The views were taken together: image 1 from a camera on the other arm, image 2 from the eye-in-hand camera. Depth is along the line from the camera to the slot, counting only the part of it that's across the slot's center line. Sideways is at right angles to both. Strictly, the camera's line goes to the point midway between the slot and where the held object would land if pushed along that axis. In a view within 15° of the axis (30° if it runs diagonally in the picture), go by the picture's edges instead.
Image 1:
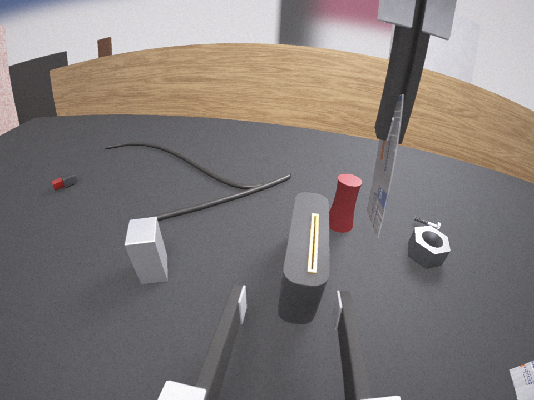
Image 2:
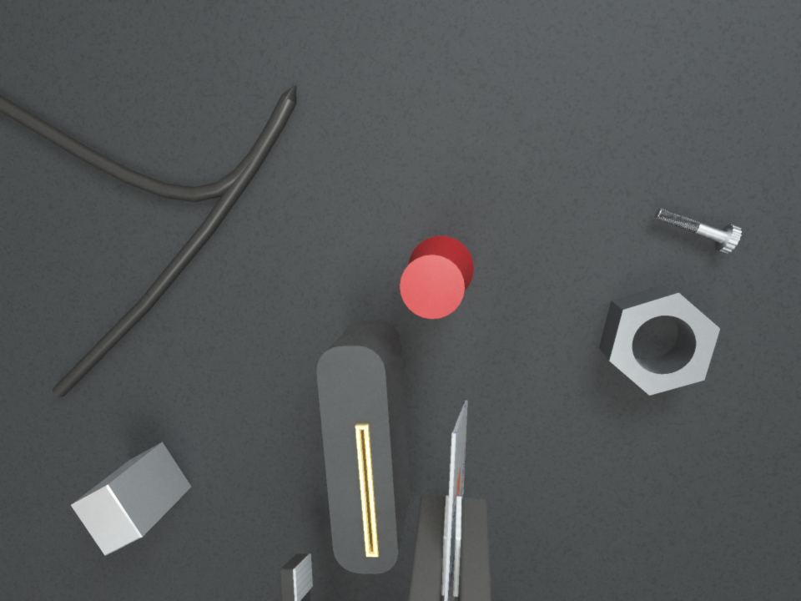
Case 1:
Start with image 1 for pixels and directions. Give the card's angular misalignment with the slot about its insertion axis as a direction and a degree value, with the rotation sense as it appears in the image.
clockwise 5 deg
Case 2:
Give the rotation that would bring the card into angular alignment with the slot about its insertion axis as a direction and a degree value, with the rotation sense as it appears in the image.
anticlockwise 5 deg
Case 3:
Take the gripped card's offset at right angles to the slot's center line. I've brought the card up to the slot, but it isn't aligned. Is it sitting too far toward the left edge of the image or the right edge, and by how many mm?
The right edge, 35.4 mm
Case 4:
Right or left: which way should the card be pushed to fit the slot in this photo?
It should be pushed to the left.
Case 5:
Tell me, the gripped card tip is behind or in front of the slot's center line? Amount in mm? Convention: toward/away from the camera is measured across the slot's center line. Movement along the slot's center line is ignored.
23.4 mm behind
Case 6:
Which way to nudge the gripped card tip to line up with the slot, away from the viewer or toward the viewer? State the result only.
Toward
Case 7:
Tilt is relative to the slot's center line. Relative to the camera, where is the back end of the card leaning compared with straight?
Away from the camera
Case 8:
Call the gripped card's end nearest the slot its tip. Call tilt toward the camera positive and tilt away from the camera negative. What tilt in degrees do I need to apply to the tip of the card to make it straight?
-15°
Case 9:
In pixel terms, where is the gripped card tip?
(371, 222)
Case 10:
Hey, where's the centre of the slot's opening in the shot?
(314, 239)
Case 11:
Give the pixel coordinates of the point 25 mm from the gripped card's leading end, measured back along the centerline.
(379, 188)
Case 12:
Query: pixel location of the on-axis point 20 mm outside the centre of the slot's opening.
(319, 215)
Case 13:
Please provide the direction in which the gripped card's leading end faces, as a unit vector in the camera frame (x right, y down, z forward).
[-0.08, 0.95, 0.31]
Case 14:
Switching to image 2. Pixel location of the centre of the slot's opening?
(366, 492)
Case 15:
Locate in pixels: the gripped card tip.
(463, 472)
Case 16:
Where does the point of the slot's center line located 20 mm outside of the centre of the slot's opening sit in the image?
(356, 521)
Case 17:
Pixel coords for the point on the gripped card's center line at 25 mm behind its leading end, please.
(460, 489)
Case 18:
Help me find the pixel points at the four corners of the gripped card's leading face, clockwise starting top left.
(465, 403), (467, 403), (461, 543), (458, 542)
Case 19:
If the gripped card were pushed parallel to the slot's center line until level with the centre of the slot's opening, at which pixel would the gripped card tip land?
(463, 460)
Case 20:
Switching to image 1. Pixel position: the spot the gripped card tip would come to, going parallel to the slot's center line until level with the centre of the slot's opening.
(368, 232)
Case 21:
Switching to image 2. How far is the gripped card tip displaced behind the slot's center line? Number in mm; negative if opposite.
-23.9
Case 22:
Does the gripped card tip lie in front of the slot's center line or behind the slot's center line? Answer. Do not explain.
In front
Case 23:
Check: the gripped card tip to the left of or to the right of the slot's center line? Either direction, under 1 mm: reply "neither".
Right
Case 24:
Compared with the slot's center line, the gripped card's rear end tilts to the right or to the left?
Left
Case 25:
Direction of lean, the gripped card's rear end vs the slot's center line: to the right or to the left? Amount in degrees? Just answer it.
4 degrees left
